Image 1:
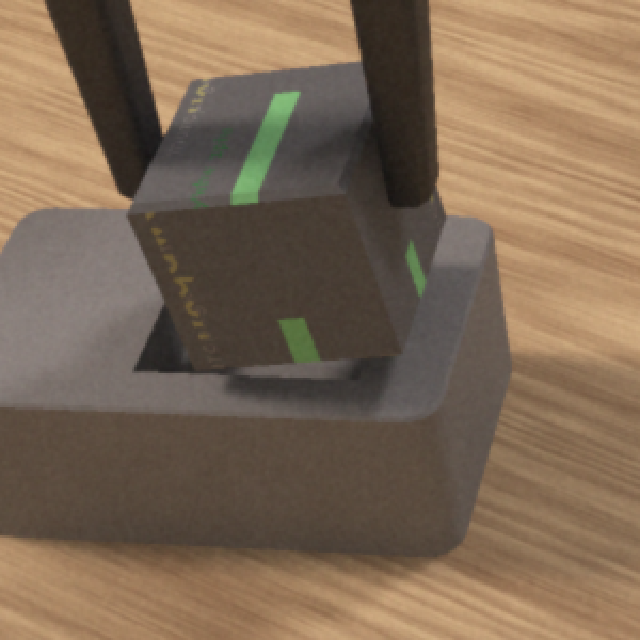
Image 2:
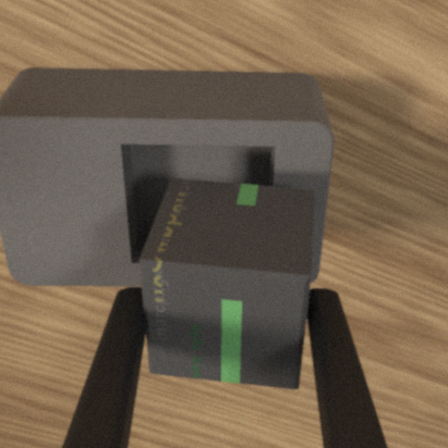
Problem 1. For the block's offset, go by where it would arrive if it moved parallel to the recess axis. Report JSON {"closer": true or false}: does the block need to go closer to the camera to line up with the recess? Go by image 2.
{"closer": true}
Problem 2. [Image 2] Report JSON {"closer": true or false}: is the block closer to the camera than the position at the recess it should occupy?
{"closer": false}
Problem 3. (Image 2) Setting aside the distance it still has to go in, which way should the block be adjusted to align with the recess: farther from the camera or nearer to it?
Nearer
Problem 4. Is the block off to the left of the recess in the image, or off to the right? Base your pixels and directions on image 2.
It's off to the right.
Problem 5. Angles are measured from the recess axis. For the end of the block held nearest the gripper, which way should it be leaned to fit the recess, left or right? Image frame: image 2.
right
